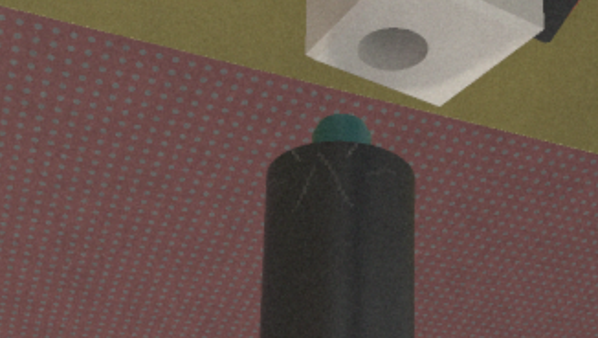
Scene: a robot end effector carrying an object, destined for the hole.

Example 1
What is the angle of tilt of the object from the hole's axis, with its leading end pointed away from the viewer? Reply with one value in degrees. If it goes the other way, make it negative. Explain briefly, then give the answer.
If it were straight, the object would be seen about 60° from end-on
It's seen about 59° from end-on
Its tail end leans 60 - 59 = 1° toward the viewer, so its leading end points away from the viewer
=> 1

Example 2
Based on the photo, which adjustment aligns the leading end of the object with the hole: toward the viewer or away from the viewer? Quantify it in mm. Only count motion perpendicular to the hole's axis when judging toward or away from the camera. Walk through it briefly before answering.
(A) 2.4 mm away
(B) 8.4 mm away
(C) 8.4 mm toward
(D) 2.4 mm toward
Leading end at (341, 127), hole at (392, 50)
Gap along the axis ≈ 6.1 mm
Pushed straight in, it lands at (342, 87)
Its miss has a component of 36.8 px away from the viewer
Scale that way ≈ 4.38 px/mm
Offset = 36.8 / 4.38 = 8.4 mm
=> C

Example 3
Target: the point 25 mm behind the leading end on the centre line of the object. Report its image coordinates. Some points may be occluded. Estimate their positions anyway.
(337, 299)

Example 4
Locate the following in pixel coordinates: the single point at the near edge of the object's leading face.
(341, 113)

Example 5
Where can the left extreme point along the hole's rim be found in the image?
(357, 50)

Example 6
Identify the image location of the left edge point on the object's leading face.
(318, 126)

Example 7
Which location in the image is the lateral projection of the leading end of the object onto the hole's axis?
(392, 92)

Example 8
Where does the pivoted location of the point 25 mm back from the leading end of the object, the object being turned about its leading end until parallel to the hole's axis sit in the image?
(340, 300)

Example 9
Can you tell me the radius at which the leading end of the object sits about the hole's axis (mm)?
10.7 mm
